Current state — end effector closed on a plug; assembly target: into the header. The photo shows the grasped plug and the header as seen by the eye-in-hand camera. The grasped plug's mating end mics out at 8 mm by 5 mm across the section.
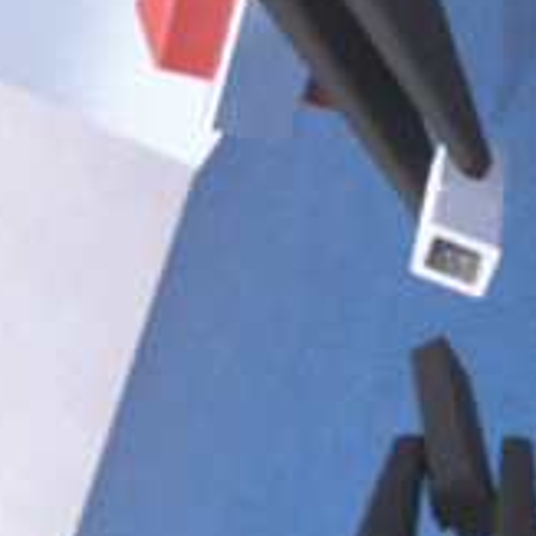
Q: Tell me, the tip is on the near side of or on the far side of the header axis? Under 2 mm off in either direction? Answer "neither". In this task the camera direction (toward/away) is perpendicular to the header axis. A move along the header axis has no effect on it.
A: neither
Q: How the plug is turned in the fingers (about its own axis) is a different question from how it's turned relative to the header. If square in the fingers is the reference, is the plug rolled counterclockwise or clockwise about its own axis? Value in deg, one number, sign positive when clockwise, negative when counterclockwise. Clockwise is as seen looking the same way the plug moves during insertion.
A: -25
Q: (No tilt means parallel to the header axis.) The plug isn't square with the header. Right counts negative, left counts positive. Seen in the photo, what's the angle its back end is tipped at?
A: -11°
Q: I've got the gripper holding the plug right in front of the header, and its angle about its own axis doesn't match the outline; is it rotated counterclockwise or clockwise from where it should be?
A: It's rotated 43° clockwise from where it should be.
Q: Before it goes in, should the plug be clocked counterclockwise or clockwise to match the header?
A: counterclockwise
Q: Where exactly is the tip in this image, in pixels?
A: (440, 365)
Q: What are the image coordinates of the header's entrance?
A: (455, 261)
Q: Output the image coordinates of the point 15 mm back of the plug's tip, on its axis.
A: (454, 435)
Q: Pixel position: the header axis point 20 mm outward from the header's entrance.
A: (445, 327)
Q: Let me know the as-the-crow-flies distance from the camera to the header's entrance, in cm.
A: 18.2 cm
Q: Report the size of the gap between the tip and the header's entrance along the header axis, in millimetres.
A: 30.1 mm
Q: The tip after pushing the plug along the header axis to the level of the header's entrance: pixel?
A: (455, 260)
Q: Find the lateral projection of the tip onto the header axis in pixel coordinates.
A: (439, 366)
